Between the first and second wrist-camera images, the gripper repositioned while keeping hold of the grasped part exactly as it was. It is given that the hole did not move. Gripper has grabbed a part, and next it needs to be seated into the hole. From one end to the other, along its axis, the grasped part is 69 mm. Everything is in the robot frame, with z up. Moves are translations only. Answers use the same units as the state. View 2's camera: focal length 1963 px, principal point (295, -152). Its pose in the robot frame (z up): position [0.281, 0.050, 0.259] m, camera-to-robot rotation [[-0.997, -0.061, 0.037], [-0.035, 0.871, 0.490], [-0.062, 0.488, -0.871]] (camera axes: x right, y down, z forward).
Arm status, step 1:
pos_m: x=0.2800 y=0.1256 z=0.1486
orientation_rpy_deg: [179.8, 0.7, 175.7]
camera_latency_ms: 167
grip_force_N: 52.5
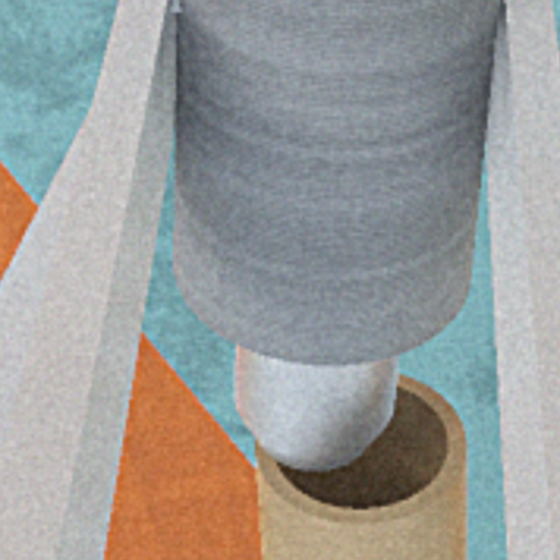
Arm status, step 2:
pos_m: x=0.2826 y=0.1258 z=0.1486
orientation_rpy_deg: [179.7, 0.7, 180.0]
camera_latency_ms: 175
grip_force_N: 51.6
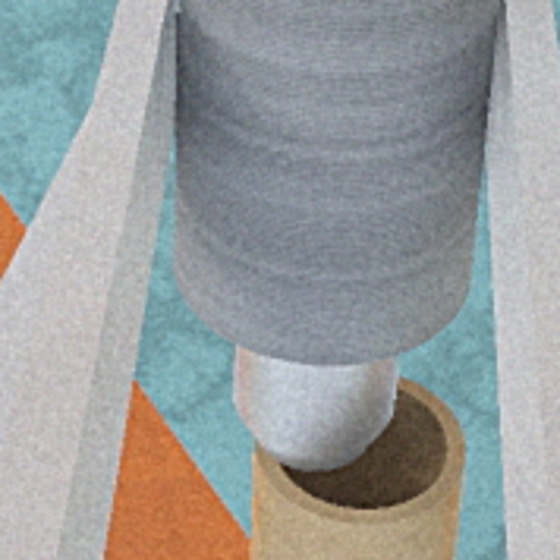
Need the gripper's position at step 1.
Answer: x=0.2800 y=0.1256 z=0.1486

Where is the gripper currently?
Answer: x=0.2826 y=0.1258 z=0.1486

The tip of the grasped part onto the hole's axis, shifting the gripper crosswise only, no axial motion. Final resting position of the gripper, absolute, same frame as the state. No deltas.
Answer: x=0.2790 y=0.1258 z=0.1496
